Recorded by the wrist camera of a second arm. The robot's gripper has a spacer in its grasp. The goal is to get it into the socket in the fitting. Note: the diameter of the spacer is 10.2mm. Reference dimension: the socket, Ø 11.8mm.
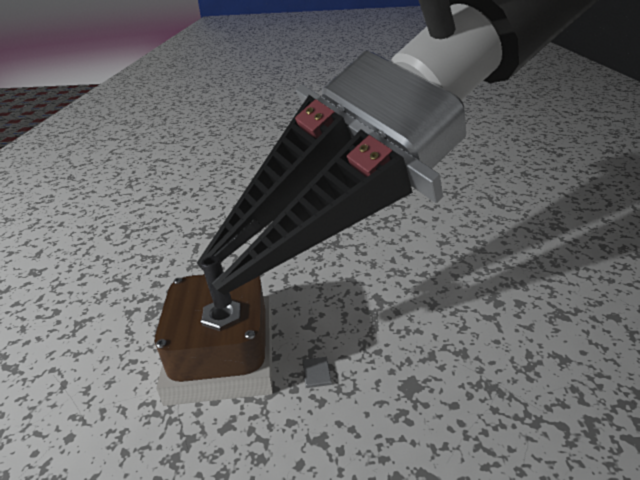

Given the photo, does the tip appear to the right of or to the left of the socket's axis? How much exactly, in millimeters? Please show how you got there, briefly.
Tip at (223, 302), socket at (221, 311)
Gap along the axis ≈ 12.6 mm
Pushed straight in, it lands at (226, 318)
Its miss has a component of 4.0 px right
Scale that way ≈ 1.75 px/mm
Offset = 4.0 / 1.75 = 2.3 mm
Answer: 2.3 mm right
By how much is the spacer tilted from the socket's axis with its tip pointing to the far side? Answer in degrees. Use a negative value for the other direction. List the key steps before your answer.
If it were straight, the spacer would be seen about 50° from end-on
It's seen about 55° from end-on
Its tail end leans 55 - 50 = 5° to the far side, so its tip points to the near side
Answer: -5
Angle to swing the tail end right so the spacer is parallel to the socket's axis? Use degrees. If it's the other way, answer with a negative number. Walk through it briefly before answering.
Tip at (223, 302)
20 mm back along its center line: (214, 274)
If it were straight, that would be at (217, 275)
The difference has a component of 2.3 px left
At about 1.89 px/mm, that's 2.3 / 1.89 = 1.2 mm
Its tail end leans asin(1.2 / 20) = 3° that way, so its tip points right
Answer: +3
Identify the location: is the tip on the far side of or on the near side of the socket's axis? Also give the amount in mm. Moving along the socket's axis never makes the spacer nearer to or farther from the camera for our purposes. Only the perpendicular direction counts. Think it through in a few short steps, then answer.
Tip at (223, 302), socket at (221, 311)
Gap along the axis ≈ 12.6 mm
Pushed straight in, it lands at (226, 318)
Its miss has a component of 8.3 px to the near side
Scale that way ≈ 1.13 px/mm
Offset = 8.3 / 1.13 = 7.3 mm
Answer: 7.3 mm to the near side
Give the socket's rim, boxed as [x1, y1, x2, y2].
[211, 305, 231, 318]
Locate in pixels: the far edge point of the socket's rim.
(219, 305)
